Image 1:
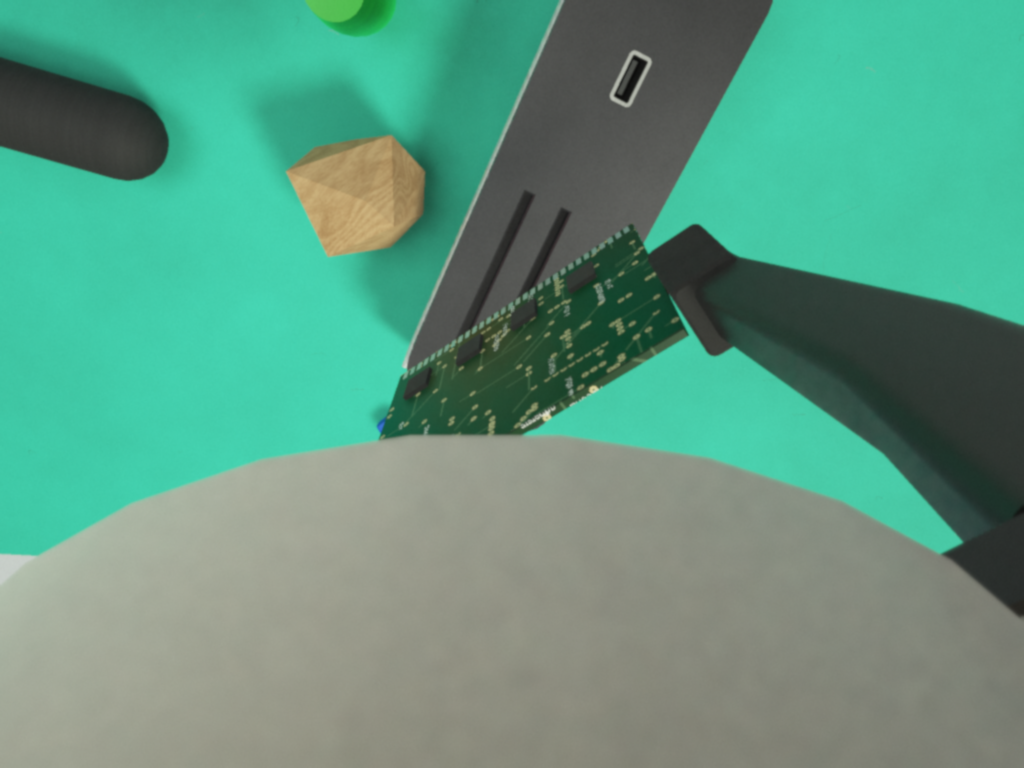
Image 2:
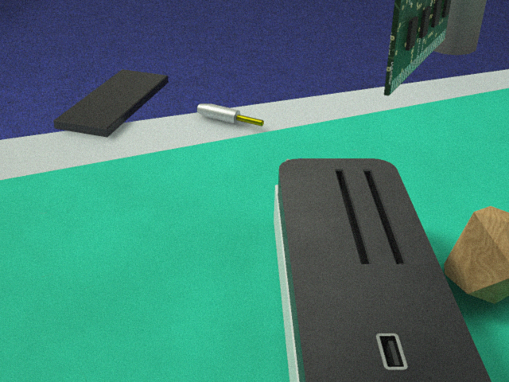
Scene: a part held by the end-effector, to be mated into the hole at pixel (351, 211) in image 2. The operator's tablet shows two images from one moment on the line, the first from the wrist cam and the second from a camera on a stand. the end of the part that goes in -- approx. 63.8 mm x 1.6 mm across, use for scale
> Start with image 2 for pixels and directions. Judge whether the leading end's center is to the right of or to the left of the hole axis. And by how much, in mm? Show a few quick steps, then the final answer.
Leading end at (418, 64), hole at (351, 211)
Gap along the axis ≈ 67.6 mm
Pushed straight in, it lands at (390, 239)
Its miss has a component of 42.3 px to the right
Scale that way ≈ 2.67 px/mm
Offset = 42.3 / 2.67 = 15.8 mm
Answer: 15.8 mm right
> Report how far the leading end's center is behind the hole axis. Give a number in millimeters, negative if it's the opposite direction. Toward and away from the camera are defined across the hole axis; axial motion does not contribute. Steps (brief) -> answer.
Image 2: leading end at (418, 64), hole at (351, 211)
Image 1: leading end at (512, 305), hole at (520, 303)
Let g be the gap along the axis, d the offset away from image 2's camera, and s the offset to the right in image 2
s ≈ 15.8 mm
In image 2 it looks 48.0 mm out along the axis: 0.84 g + 0.55 d - 0.02 s = 48.0
In image 1 it looks -1.9 mm across the axis (right is positive): -0.67 d - 0.74 s = -1.9
Solving: g = 67.1 mm, d = -14.6 mm
Answer: -14.6
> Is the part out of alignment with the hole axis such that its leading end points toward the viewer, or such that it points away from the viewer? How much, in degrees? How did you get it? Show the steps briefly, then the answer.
Leading end at (418, 64)
10 mm back along its center line: (422, 32)
If it were straight, that would be at (423, 32)
The difference has a component of 0.5 px away from the viewer
At about 1.01 px/mm, that's 0.5 / 1.01 = 0.5 mm
Its rear end leans asin(0.5 / 10) = 3° that way, so its leading end points toward the viewer
Answer: 3 degrees toward
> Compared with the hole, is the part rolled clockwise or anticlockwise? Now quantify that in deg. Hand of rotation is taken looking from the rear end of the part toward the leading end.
30 degrees clockwise
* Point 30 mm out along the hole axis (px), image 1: (521, 336)
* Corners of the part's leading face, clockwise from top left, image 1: (404, 372), (627, 225), (631, 231), (408, 377)
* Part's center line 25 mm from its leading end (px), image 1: (510, 351)
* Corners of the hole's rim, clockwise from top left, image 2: (336, 170), (342, 170), (369, 262), (362, 262)
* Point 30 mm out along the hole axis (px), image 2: (358, 143)
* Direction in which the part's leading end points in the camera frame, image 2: [-0.01, 0.87, 0.49]
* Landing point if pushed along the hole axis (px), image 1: (512, 237)
